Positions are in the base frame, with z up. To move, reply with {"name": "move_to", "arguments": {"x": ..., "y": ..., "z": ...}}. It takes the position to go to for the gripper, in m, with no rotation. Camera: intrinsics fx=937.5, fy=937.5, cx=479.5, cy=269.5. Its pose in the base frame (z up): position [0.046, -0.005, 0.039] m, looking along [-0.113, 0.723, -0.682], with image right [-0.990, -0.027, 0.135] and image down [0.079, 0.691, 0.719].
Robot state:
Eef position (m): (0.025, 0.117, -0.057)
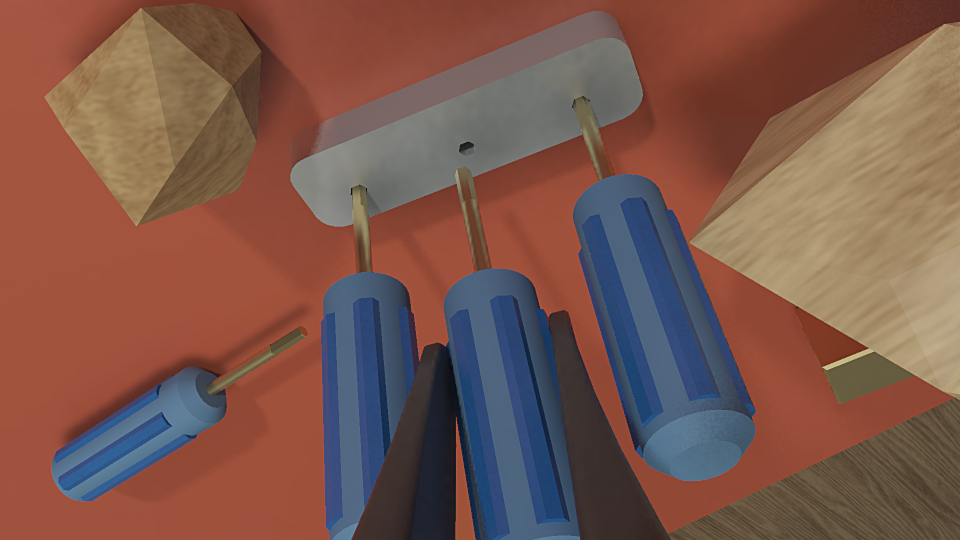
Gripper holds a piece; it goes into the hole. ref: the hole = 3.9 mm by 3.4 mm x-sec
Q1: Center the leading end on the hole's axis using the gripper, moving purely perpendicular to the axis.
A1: {"name": "move_to", "arguments": {"x": 0.023, "y": 0.118, "z": -0.057}}
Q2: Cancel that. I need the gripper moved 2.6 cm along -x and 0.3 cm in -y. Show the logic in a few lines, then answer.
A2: Now at (0.025, 0.117, -0.057)
Move by (-0.026, -0.003, 0.000)
x: 0.025 - 0.026 = -0.001
y: 0.117 - 0.003 = 0.114
z: -0.057 + 0.000 = -0.057
=> {"name": "move_to", "arguments": {"x": -0.001, "y": 0.114, "z": -0.057}}
